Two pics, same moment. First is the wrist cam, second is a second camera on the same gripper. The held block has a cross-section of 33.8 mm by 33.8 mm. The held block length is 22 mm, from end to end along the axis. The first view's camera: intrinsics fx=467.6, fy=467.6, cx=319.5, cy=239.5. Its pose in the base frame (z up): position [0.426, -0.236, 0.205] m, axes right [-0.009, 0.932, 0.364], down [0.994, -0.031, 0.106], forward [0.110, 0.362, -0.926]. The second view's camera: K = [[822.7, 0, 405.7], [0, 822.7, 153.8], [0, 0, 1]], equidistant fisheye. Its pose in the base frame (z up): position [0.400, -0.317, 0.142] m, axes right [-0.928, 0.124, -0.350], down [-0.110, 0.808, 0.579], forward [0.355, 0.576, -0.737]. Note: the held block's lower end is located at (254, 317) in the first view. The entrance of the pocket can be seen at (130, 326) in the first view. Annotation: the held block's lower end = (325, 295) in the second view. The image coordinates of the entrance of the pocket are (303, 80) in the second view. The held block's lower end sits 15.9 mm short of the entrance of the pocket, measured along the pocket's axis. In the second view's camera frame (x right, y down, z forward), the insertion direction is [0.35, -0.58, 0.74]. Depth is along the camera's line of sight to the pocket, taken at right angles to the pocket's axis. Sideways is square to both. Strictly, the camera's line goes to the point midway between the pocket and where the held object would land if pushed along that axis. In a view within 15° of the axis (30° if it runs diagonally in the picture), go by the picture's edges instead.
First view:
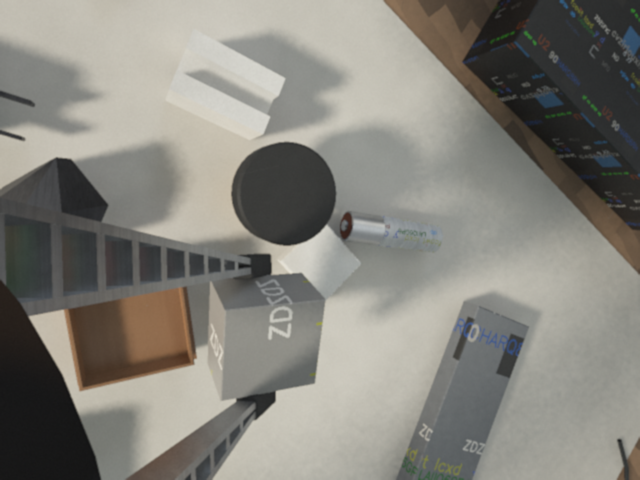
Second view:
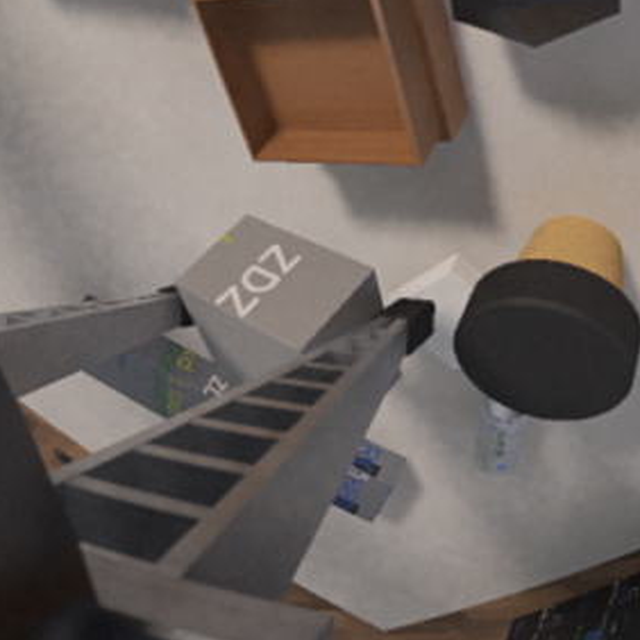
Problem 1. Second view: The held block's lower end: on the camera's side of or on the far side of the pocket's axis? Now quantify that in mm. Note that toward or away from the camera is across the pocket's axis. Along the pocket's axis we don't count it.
31.9 mm to the far side
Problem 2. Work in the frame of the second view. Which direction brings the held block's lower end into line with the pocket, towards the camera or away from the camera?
towards
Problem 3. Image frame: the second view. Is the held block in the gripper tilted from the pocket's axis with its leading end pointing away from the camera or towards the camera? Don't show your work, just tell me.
towards
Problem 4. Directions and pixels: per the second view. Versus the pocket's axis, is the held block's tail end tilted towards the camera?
no
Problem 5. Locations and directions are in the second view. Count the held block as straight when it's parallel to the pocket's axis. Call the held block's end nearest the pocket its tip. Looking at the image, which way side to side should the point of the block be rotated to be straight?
Left
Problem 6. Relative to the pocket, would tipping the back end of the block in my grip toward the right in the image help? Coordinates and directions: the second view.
Yes
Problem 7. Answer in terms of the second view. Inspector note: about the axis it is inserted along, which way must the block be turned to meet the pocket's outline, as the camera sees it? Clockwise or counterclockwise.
counterclockwise
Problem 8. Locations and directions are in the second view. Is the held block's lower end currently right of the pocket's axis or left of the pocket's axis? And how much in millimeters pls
28.7 mm right
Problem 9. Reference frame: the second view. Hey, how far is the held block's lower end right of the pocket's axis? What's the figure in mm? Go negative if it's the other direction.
+28.7
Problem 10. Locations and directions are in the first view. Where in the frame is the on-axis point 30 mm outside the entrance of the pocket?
(129, 352)
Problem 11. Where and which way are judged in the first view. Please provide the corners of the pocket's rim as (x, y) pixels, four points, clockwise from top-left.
(63, 285), (177, 266), (191, 362), (82, 387)
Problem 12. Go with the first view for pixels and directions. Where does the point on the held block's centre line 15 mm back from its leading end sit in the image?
(267, 338)
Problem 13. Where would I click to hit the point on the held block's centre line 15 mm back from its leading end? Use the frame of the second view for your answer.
(280, 344)
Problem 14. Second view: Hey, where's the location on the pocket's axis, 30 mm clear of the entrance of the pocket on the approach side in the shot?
(226, 171)
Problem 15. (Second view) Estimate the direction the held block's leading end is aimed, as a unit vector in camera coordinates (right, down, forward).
[0.57, -0.58, 0.59]
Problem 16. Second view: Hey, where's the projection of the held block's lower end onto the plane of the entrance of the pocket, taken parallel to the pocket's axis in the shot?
(355, 246)
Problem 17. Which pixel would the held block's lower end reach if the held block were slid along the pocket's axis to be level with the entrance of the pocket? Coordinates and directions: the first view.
(245, 306)
